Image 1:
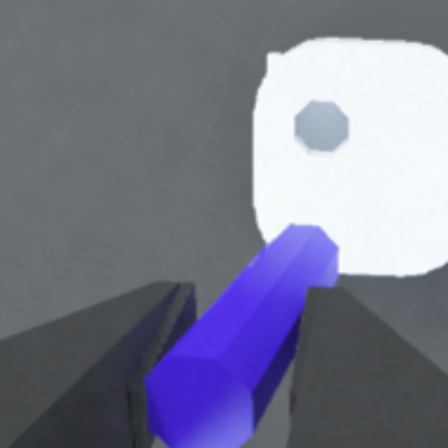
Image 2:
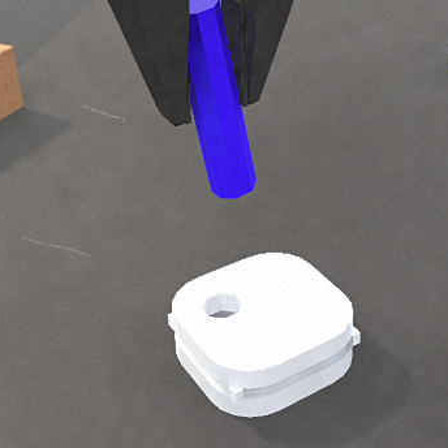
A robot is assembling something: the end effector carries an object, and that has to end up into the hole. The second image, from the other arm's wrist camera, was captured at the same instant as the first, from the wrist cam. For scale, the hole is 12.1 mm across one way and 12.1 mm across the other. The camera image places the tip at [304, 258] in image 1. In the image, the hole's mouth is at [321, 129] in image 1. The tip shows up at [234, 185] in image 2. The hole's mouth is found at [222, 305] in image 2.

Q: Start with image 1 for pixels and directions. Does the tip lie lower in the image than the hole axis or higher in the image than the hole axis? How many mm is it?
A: 13.2 mm lower
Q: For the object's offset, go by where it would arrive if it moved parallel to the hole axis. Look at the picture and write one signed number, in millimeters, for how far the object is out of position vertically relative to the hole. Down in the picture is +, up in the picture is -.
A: +13.2 mm
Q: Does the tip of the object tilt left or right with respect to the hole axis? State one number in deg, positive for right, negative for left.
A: +8
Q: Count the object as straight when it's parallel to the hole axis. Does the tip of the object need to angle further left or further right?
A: Further left
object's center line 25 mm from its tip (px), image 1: [267, 309]
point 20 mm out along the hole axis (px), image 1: [317, 145]
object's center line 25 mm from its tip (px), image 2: [217, 109]
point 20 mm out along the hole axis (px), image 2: [218, 254]
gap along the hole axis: 51.4 mm
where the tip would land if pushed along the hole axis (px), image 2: [242, 328]
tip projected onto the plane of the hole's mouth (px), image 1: [318, 189]
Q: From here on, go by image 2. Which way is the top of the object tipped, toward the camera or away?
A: toward
